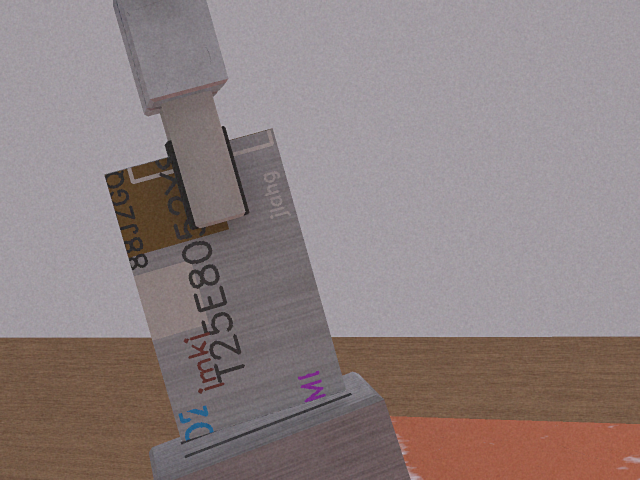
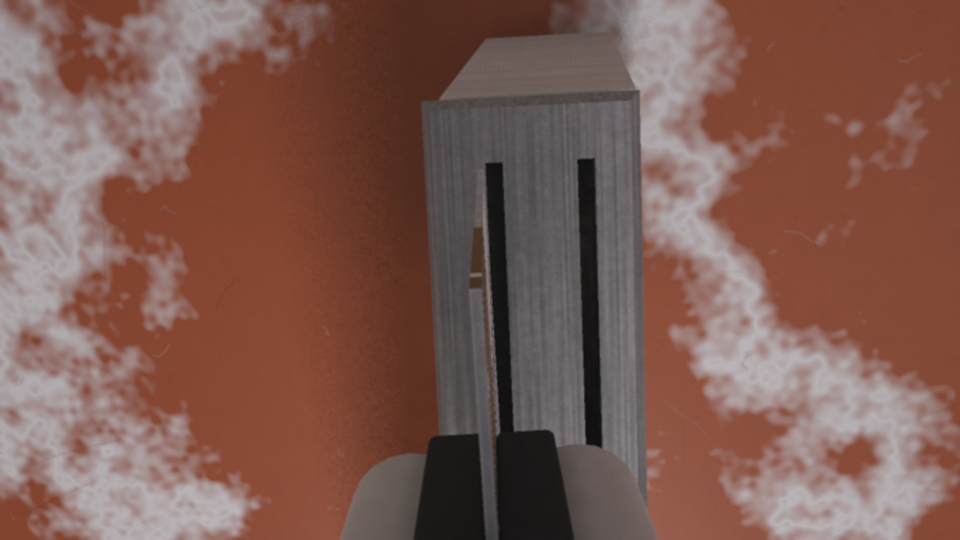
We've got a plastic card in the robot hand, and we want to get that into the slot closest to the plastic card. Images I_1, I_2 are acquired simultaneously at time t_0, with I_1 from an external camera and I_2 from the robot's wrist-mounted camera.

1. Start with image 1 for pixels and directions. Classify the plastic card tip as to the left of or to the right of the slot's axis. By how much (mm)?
left, 0.3 mm

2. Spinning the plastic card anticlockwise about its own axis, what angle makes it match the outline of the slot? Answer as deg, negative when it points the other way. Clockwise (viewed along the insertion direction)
-1

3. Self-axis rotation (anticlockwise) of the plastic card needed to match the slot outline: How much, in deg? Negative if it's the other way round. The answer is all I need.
-1

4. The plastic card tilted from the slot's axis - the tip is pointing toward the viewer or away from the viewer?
toward

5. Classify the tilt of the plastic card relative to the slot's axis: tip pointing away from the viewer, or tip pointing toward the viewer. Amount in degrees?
toward, 6 degrees

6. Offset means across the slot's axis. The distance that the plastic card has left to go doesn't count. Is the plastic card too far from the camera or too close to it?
Too close to the camera, by 1.4 mm.

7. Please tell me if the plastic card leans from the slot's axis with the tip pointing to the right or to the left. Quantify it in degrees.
left, 3 degrees

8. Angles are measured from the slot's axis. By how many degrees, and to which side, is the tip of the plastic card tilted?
3° to the left
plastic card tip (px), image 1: (264, 415)
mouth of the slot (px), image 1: (268, 425)
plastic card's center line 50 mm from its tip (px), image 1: (221, 262)
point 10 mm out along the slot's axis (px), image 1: (258, 396)
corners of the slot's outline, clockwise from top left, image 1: (184, 455), (350, 392), (352, 394), (185, 458)
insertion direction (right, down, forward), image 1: [0.31, 0.94, 0.16]
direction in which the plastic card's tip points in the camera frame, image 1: [0.27, 0.96, 0.06]
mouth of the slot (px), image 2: (500, 322)
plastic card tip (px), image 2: (490, 324)
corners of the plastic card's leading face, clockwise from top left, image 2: (478, 177), (484, 176), (501, 462), (496, 462)
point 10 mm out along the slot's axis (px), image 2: (496, 334)
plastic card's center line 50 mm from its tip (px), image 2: (493, 441)
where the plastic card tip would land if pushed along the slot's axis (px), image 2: (492, 320)
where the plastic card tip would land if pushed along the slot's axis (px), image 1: (268, 426)

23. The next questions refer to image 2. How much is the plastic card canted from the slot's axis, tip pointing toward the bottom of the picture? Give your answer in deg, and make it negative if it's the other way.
-3
